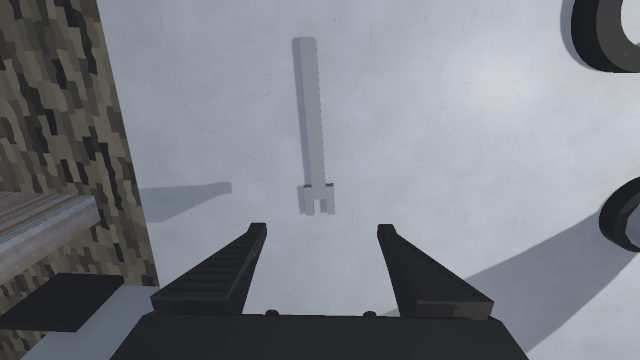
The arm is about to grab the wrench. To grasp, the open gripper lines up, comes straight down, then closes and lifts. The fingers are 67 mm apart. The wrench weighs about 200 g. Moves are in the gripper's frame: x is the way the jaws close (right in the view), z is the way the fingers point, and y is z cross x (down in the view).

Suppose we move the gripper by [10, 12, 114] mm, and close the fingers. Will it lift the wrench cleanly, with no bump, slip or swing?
No.

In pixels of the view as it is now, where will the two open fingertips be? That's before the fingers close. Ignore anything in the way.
[299, 179] and [364, 180]
